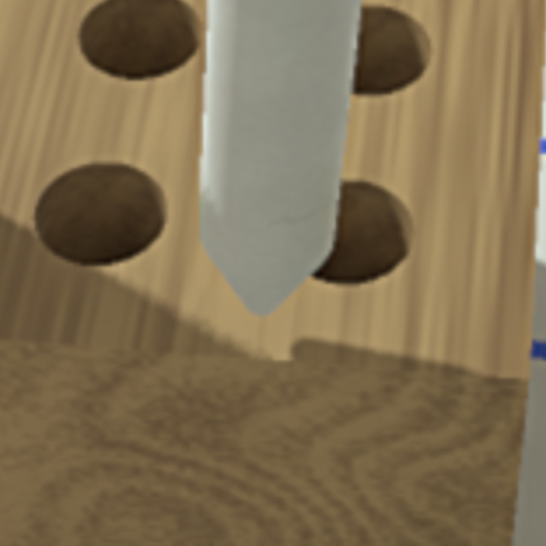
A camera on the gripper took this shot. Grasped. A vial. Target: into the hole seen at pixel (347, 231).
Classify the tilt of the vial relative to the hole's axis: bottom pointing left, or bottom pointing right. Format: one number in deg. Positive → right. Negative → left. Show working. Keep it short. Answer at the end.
Bottom at [261, 302]
20 mm back along its center line: [277, 89]
If it were straight, that would be at [249, 91]
The difference has a component of 28.7 px right
At about 17.79 px/mm, that's 28.7 / 17.79 = 1.6 mm
Its upper end leans asin(1.6 / 20) = 5° that way, so its bottom points left
Answer: -5
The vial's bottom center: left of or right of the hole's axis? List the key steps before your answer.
Bottom at [261, 302], hole at [347, 231]
Gap along the axis ≈ 2.6 mm
Pushed straight in, it lands at [262, 326]
Its miss has a component of 87.3 px left
Scale that way ≈ 15.34 px/mm
Offset = 87.3 / 15.34 = 5.7 mm
Answer: Left
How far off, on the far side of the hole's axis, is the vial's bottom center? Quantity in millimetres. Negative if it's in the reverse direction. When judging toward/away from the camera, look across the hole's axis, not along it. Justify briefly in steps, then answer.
Bottom at [261, 302], hole at [347, 231]
Gap along the axis ≈ 2.6 mm
Pushed straight in, it lands at [262, 326]
Its miss has a component of 92.9 px closer to the camera
Scale that way ≈ 12.3 px/mm
Offset = 92.9 / 12.3 = 7.6 mm
Answer: -7.6
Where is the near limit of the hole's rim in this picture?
[349, 285]
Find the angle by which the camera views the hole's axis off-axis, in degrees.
38 deg
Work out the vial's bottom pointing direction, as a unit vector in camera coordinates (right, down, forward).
[-0.08, 0.67, 0.74]
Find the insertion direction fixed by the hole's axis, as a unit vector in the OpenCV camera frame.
[0.00, 0.66, 0.75]
